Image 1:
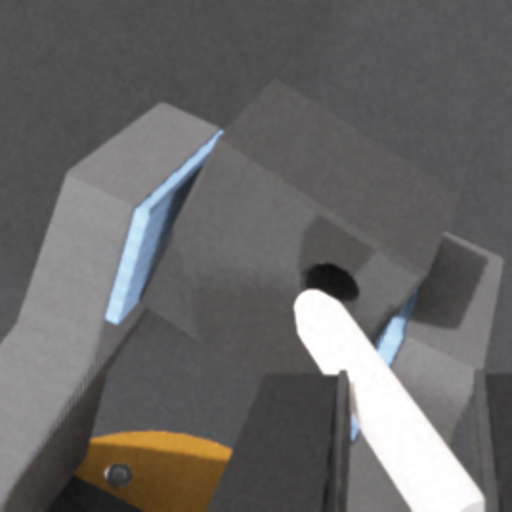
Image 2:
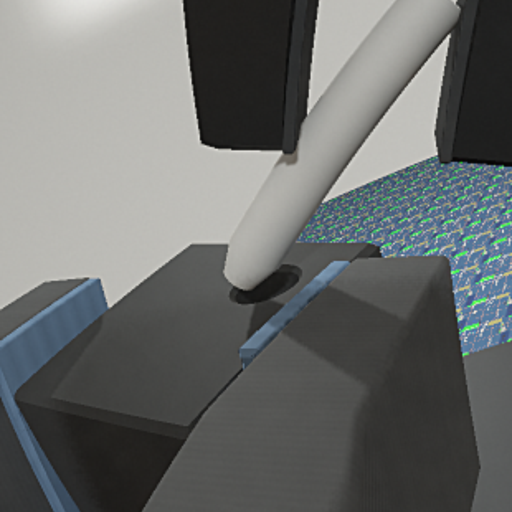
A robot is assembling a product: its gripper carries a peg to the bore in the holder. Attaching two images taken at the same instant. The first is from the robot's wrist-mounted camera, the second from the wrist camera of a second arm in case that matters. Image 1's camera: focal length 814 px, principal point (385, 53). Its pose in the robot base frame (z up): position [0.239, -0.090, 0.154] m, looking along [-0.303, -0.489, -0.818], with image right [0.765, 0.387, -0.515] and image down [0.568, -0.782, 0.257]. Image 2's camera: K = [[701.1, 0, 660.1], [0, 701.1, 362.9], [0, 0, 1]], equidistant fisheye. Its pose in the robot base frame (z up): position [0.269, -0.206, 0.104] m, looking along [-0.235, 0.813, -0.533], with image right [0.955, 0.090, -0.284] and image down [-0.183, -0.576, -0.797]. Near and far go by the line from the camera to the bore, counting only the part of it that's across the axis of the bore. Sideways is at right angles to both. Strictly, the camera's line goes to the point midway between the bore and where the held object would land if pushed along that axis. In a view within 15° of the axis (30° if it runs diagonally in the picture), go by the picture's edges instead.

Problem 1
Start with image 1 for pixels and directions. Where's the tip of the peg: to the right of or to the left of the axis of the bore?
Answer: Left

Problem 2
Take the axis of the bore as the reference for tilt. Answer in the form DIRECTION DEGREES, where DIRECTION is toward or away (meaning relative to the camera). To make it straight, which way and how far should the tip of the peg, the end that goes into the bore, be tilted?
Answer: toward 24

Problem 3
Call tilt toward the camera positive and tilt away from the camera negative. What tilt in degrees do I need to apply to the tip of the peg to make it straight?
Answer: +24°

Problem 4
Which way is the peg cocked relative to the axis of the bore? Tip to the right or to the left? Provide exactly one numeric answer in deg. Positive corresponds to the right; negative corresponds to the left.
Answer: -41

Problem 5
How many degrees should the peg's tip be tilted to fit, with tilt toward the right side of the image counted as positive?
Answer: 41°

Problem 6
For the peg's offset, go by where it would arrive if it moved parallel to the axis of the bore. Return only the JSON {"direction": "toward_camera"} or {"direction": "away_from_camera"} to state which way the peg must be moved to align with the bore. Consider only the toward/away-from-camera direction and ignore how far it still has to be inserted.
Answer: {"direction": "toward_camera"}

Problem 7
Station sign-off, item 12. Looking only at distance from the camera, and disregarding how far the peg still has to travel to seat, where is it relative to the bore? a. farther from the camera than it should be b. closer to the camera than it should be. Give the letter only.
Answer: a
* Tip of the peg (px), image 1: (308, 302)
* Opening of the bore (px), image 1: (330, 289)
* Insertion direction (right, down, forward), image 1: [0.29, -0.40, 0.87]
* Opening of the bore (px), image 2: (265, 283)
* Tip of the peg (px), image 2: (239, 278)
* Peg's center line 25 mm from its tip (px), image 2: (396, 47)
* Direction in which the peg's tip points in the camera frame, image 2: [-0.67, 0.71, 0.21]
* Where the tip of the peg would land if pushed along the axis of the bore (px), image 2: (244, 293)
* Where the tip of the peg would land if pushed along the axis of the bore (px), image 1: (314, 293)

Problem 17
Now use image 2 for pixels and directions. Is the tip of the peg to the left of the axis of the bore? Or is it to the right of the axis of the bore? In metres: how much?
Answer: Left, 0.0022 m
